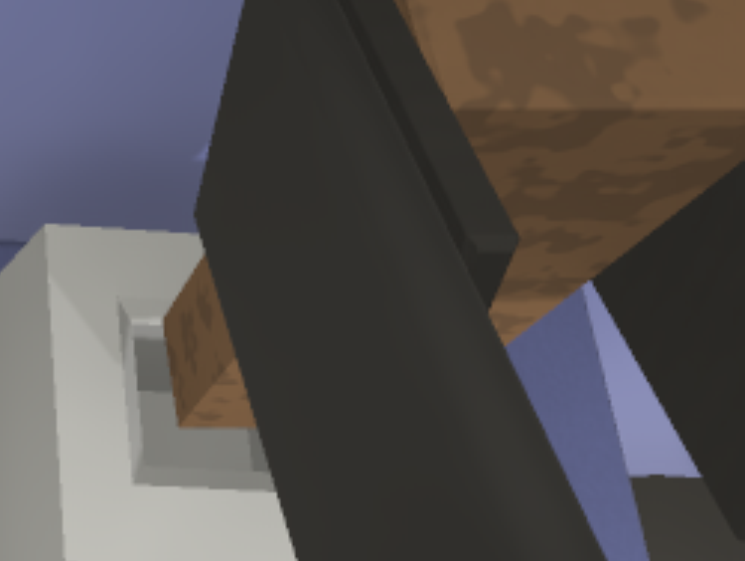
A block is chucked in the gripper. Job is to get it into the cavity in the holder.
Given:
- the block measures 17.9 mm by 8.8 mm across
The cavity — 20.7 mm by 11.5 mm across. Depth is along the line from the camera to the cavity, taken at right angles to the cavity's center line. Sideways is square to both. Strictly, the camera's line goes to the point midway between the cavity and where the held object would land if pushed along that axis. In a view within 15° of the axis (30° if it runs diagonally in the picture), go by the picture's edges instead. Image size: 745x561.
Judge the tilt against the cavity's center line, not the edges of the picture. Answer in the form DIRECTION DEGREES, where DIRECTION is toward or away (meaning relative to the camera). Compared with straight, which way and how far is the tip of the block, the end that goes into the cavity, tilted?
away 4.3
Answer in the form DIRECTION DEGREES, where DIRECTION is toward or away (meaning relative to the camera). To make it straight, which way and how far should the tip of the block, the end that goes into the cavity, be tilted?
toward 4.3
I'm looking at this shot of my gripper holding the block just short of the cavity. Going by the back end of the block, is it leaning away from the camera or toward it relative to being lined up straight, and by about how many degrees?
Toward the camera, 4.3°
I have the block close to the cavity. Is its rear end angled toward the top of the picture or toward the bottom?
Top
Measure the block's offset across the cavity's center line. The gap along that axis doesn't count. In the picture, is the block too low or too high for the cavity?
It's too high in the picture.
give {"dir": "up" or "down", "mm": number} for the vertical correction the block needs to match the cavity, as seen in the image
{"dir": "down", "mm": 1.0}
